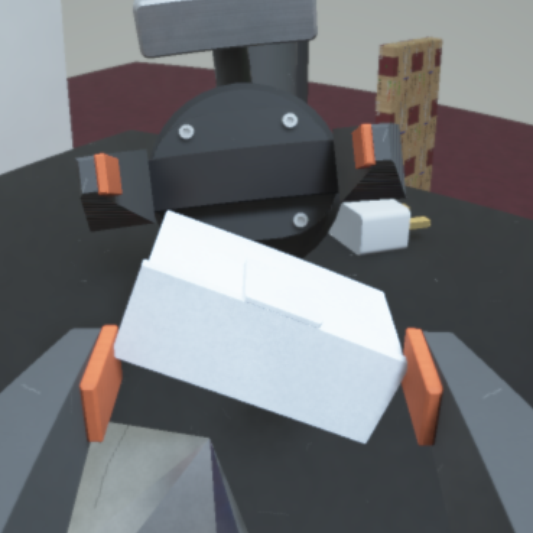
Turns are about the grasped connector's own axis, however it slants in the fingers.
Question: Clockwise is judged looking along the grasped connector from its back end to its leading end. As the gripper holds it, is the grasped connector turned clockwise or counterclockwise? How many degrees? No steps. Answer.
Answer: Clockwise, 22°

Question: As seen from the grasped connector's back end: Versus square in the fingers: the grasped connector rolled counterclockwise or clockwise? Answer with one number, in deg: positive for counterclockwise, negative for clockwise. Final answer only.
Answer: -22

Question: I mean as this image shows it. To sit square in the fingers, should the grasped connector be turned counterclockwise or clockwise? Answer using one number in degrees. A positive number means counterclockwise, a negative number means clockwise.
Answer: 22
